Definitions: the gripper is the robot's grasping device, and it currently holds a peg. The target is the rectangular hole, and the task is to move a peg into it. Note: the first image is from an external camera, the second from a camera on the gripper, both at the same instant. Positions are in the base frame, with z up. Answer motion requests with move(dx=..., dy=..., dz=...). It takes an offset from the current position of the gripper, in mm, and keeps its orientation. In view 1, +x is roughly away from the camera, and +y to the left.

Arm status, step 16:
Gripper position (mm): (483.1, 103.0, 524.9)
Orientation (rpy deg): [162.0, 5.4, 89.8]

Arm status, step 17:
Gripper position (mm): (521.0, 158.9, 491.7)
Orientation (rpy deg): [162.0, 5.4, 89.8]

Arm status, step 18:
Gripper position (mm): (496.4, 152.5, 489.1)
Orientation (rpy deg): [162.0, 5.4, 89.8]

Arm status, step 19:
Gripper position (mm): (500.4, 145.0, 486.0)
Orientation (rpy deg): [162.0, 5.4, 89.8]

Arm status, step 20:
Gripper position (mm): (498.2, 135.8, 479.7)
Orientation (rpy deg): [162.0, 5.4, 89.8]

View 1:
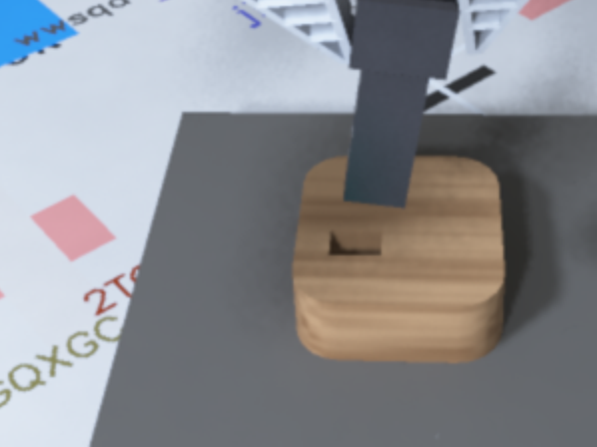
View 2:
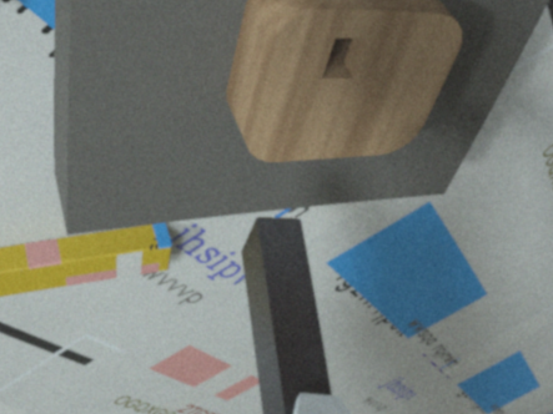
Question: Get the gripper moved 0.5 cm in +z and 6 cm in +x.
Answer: move(dx=60.0, dy=0.0, dz=5.0)
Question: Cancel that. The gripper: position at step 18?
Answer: (496.4, 152.5, 489.1)
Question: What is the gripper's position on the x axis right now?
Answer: 498.2
